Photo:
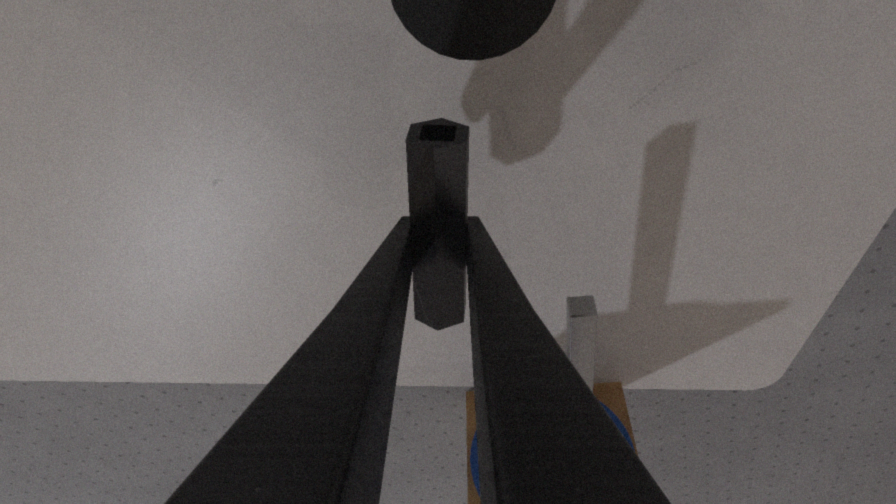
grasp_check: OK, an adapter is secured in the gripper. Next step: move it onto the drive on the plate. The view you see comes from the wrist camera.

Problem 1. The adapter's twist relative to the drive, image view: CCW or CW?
CW
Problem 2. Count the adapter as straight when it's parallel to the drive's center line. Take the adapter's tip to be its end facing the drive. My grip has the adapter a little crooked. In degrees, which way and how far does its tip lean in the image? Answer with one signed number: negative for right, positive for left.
7°
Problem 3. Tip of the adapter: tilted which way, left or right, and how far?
7° to the left
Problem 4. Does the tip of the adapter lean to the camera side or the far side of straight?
It leans to the camera side, by 6°.
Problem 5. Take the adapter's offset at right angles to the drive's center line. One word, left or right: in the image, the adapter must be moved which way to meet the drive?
right
